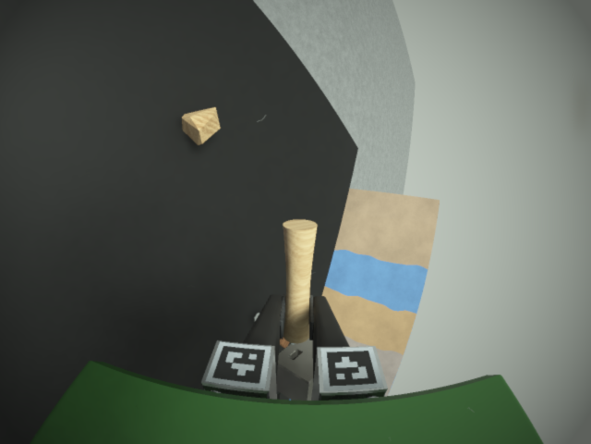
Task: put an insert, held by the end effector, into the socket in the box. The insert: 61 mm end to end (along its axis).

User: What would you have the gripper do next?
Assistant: Twist the insert 22° anticlockwise, as seen from its tail end. Then guide it straight in.

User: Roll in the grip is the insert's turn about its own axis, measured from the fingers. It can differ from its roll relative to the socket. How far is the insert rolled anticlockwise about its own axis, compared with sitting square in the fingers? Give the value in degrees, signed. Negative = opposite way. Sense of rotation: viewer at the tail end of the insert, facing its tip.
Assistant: 30

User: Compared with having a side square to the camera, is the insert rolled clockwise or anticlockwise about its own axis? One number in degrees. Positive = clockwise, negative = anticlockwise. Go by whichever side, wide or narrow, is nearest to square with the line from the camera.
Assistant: -30
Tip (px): (296, 341)
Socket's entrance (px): (295, 354)
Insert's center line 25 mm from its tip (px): (297, 302)
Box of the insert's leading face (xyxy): [290, 338, 302, 345]
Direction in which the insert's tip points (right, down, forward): [-0.02, 0.95, 0.31]
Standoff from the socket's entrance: 9.4 mm
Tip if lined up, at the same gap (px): (296, 341)
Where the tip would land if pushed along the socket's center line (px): (295, 354)
